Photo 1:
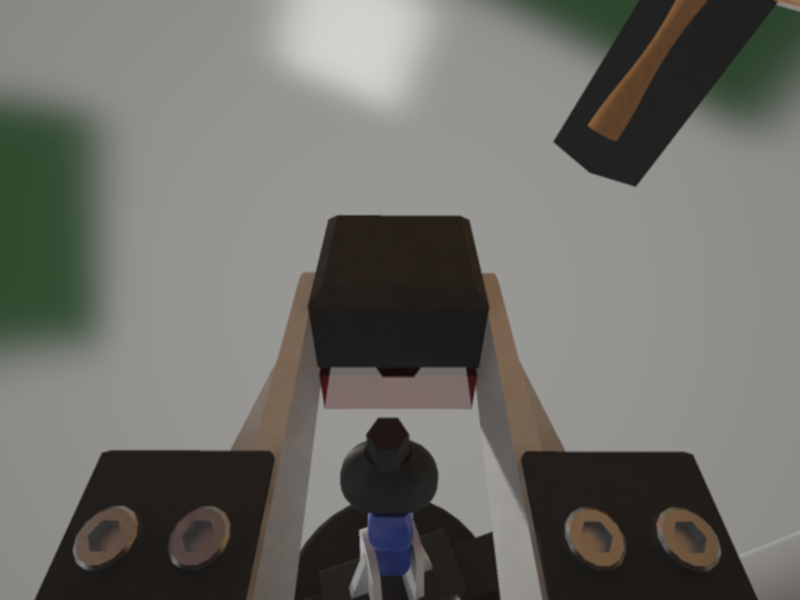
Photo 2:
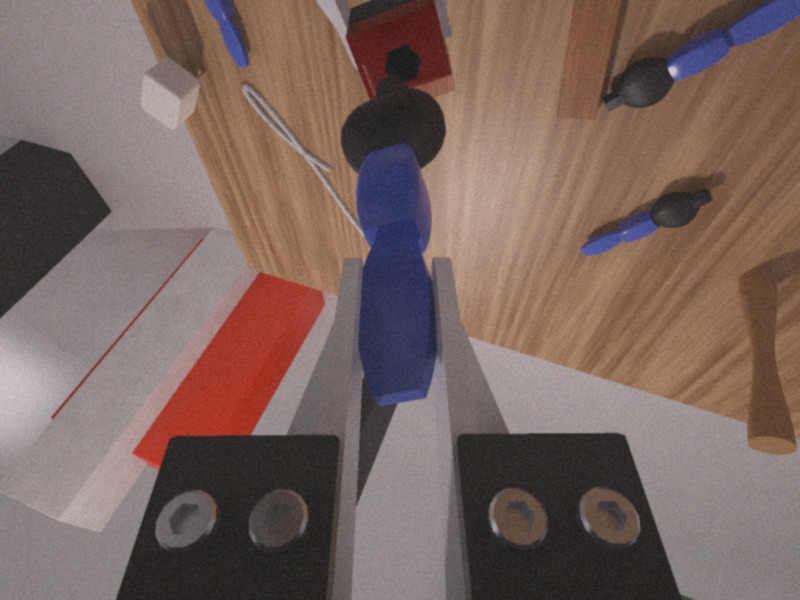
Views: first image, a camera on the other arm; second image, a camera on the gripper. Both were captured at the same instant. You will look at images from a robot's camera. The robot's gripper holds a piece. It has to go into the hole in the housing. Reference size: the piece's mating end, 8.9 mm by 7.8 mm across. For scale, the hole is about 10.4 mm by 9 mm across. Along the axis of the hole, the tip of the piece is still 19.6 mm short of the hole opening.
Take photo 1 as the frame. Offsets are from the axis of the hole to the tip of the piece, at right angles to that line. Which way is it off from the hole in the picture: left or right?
Left

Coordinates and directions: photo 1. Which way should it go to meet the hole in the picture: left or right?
Right

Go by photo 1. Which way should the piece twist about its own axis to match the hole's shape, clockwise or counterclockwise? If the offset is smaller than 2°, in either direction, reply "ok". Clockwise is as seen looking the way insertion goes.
ok

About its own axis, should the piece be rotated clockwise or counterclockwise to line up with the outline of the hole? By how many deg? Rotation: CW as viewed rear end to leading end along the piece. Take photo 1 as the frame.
0°

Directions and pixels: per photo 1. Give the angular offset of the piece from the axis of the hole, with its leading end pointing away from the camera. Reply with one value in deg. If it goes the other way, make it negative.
-2

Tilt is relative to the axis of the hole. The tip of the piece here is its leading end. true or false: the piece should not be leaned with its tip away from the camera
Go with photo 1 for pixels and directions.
false

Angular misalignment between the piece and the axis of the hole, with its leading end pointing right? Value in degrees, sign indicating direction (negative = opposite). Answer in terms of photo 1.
0

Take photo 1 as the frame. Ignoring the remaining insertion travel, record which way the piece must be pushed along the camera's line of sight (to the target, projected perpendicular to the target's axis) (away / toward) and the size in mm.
Away, 3 mm

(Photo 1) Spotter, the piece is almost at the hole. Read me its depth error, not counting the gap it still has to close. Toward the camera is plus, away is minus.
+3 mm
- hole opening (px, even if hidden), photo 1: (398, 357)
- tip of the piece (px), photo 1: (387, 433)
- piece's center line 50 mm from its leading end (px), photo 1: (391, 532)
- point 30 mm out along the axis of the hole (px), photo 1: (398, 449)
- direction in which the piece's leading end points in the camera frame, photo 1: [0.00, -0.75, -0.67]
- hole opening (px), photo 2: (402, 65)
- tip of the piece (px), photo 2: (391, 91)
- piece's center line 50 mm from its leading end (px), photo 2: (395, 235)
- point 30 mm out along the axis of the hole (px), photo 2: (404, 121)
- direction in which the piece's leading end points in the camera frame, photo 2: [-0.02, -0.78, 0.63]
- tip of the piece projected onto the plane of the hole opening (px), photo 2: (392, 57)
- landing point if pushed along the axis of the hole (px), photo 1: (386, 369)

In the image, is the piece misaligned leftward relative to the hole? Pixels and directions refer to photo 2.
Yes

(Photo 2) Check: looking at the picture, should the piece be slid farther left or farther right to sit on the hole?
Farther right
